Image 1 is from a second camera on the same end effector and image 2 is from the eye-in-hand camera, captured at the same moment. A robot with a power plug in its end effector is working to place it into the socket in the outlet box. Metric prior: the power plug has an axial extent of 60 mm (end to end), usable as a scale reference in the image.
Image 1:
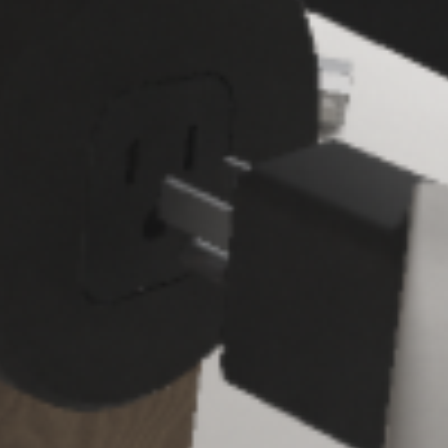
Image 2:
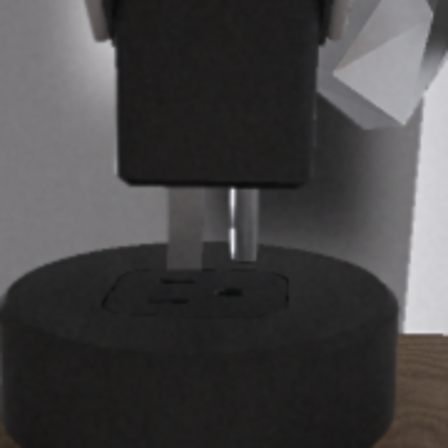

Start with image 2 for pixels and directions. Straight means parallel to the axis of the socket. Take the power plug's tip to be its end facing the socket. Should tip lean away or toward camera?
toward
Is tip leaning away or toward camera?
away
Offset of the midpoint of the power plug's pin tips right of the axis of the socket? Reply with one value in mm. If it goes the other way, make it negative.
2.7
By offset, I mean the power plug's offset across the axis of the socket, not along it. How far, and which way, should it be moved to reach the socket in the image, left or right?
2.7 mm left
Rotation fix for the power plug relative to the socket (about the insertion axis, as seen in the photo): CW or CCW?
CW
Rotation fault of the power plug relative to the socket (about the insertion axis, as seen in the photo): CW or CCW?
CCW
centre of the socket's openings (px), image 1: (160, 188)
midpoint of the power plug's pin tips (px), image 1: (191, 217)
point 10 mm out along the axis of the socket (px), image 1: (212, 208)
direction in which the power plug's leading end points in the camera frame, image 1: [-0.84, -0.38, 0.40]
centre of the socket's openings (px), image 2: (198, 291)
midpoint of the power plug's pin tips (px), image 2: (212, 259)
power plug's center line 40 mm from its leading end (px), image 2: (216, 46)
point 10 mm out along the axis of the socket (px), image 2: (198, 240)
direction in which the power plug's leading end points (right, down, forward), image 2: [-0.02, 0.96, 0.27]
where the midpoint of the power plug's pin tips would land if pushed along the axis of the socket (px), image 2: (213, 291)
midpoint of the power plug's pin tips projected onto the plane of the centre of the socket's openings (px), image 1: (159, 204)
